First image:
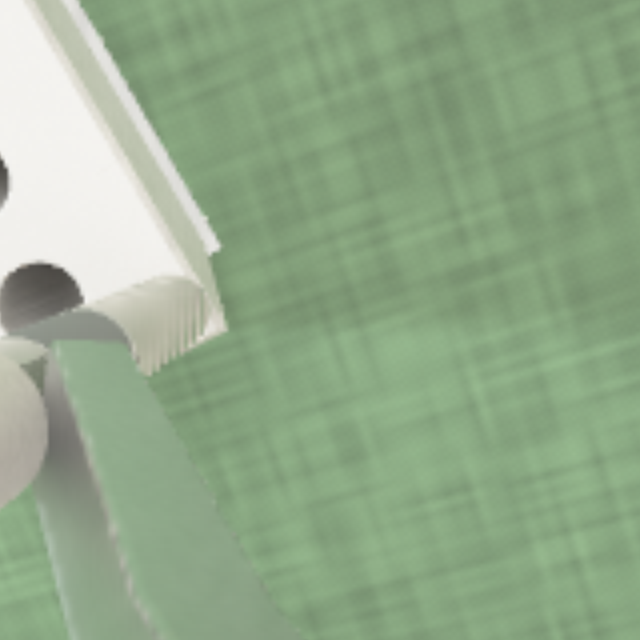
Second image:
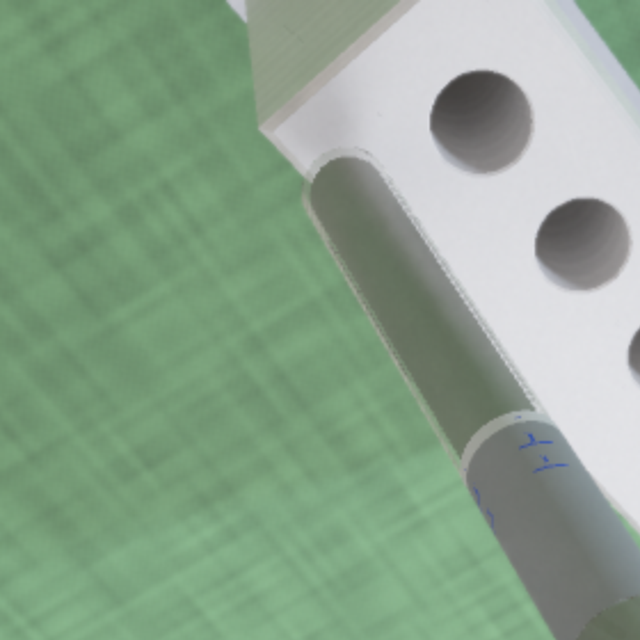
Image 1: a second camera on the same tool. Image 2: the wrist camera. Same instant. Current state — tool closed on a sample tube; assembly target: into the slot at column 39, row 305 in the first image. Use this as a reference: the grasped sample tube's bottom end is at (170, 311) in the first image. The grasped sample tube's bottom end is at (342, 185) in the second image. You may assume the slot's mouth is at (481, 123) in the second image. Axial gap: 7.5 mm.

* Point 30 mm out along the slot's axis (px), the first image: (25, 372)
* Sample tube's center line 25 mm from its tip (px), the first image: (134, 331)
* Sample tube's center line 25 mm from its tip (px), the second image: (416, 304)
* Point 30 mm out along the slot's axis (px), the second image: (524, 223)
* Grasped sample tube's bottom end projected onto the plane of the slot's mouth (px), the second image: (337, 161)
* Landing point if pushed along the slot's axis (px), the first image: (168, 296)

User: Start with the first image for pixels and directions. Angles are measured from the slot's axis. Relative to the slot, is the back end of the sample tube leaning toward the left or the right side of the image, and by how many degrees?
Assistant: Toward the left side, 11.4 degrees

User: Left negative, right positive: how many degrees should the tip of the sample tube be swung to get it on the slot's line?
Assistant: -11.4°

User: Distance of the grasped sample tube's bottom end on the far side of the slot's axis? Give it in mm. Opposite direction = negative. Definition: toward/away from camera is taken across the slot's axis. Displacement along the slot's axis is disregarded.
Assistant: -2

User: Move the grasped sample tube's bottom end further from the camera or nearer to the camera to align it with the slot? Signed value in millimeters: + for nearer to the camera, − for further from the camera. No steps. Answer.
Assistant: -2

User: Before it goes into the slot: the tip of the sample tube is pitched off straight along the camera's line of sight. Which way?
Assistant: Away from the lens

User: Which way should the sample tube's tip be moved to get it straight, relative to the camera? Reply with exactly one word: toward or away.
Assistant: toward
